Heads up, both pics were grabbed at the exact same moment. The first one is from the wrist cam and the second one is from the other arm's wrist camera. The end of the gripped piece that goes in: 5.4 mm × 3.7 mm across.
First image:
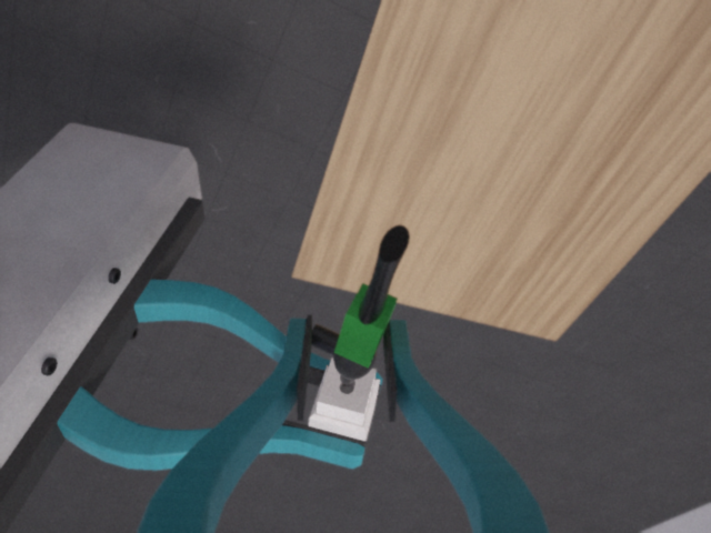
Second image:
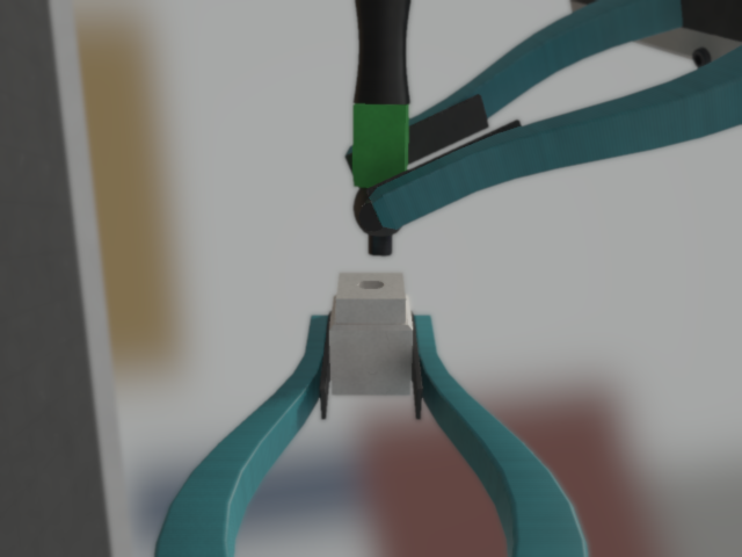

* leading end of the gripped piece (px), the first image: (347, 376)
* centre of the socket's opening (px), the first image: (347, 385)
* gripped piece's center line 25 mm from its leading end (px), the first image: (367, 319)
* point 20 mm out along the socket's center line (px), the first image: (353, 341)
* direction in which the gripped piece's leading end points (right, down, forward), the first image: [-0.19, 0.65, 0.74]
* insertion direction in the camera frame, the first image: [-0.08, 0.68, 0.73]
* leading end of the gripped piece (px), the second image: (380, 254)
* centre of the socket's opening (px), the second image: (371, 284)
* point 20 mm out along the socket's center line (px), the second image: (371, 195)
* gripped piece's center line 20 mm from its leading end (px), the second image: (381, 157)
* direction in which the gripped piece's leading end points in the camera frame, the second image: [-0.01, 0.94, 0.34]
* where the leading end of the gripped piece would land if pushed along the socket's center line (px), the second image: (379, 284)
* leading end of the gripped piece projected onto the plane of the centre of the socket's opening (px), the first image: (345, 391)

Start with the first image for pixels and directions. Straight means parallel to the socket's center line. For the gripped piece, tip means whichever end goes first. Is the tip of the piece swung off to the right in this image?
No.

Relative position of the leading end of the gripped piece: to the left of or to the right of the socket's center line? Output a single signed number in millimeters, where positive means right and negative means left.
-0.3

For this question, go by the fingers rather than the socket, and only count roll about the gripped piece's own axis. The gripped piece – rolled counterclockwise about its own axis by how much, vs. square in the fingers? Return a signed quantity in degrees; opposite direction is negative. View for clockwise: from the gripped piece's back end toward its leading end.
-21.5

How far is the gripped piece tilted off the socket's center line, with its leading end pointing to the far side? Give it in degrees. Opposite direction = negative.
1.2

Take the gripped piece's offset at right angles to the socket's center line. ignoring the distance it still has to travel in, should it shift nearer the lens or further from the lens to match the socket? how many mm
further from the lens, 1.9 mm

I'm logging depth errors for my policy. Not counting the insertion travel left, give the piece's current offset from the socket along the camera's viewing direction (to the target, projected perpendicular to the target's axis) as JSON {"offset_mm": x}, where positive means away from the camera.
{"offset_mm": -1.9}

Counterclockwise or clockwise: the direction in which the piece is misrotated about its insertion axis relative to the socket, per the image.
clockwise

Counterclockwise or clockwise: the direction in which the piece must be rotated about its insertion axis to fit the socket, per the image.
counterclockwise
